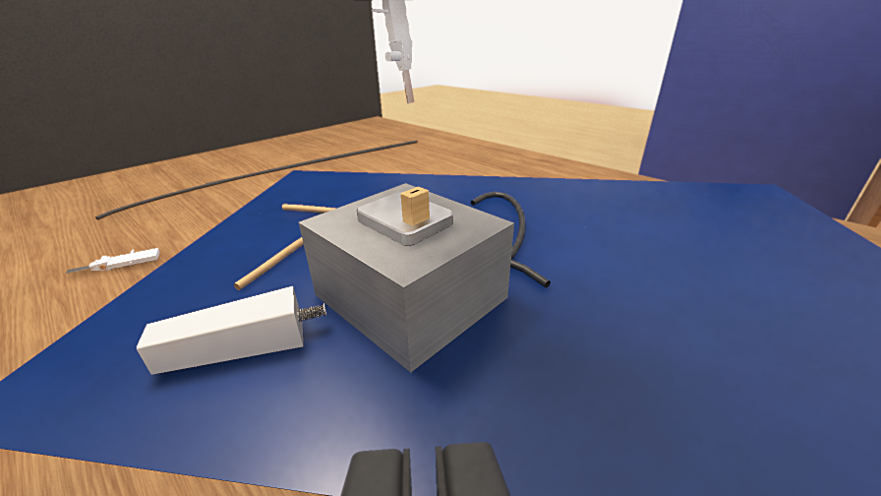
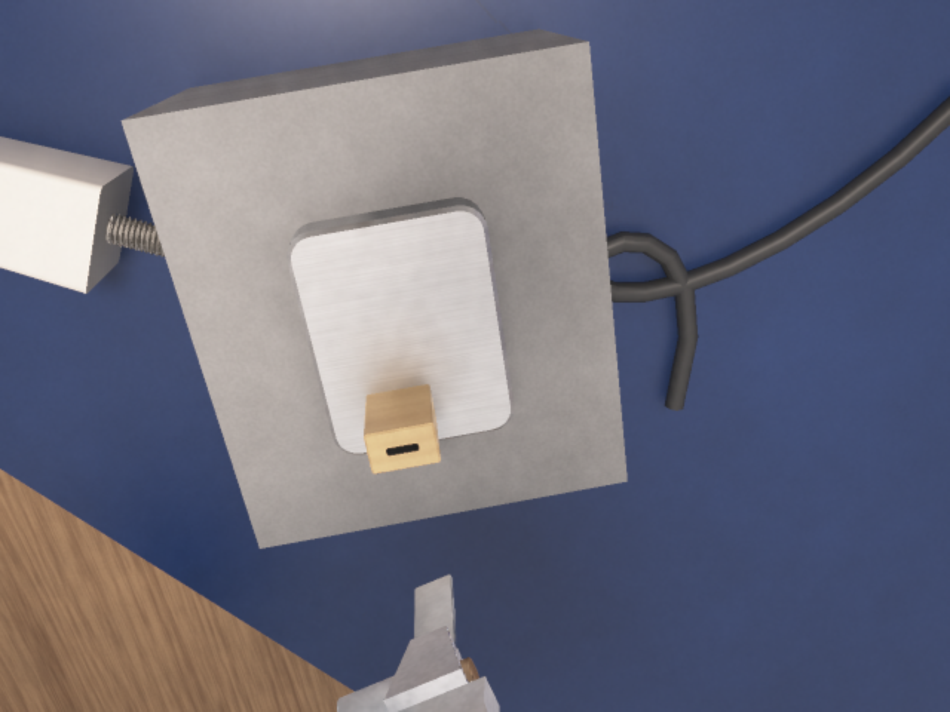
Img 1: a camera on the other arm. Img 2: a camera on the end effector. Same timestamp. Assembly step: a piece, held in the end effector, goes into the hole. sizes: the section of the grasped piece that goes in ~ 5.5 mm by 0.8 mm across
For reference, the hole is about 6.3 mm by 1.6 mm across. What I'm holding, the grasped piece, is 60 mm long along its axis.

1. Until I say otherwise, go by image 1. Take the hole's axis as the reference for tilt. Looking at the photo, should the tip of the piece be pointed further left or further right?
It should be pointed further left.
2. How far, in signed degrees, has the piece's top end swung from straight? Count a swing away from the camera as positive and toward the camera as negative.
+8°
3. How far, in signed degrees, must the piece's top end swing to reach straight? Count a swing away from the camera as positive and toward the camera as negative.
-8°
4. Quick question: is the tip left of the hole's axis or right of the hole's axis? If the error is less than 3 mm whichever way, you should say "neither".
neither
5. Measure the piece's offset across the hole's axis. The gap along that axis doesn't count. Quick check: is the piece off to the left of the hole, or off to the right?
It's off to the right.
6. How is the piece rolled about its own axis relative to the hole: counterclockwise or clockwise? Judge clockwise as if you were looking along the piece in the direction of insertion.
counterclockwise
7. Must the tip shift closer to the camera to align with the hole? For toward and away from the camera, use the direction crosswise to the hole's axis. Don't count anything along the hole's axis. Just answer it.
yes
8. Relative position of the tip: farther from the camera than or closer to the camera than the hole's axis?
farther
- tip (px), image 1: (410, 102)
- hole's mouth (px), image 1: (414, 191)
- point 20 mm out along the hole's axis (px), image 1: (412, 156)
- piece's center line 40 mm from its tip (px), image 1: (395, 12)
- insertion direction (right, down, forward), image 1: [0.02, 0.86, 0.51]
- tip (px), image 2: (433, 583)
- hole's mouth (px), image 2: (402, 449)
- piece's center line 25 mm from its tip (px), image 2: (436, 697)
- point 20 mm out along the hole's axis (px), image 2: (404, 508)
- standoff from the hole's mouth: 45.8 mm
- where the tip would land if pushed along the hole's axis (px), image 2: (421, 426)
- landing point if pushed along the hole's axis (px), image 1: (415, 187)
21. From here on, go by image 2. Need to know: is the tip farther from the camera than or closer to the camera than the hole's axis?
closer
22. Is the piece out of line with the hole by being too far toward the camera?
Yes
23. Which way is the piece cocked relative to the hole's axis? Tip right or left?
right
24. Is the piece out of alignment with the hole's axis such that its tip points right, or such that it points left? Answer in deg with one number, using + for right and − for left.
2
